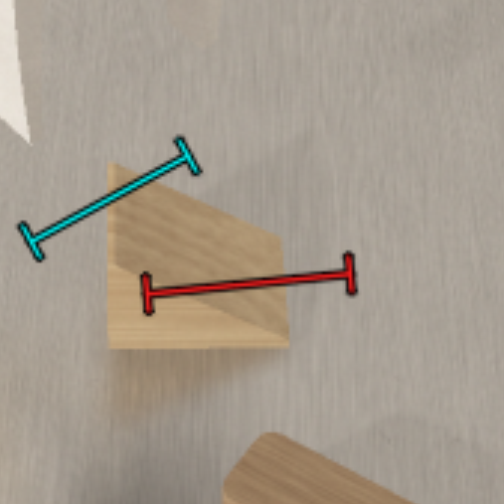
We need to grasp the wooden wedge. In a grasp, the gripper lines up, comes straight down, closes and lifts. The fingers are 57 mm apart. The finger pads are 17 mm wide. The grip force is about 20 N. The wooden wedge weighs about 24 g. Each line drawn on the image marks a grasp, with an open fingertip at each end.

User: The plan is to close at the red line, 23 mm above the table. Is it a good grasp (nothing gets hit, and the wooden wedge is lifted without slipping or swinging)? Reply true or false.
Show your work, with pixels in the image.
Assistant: Open fingertips: (147, 294) and (350, 273)
Way in: a finger hits the wooden wedge at (133, 257).
Answer: false
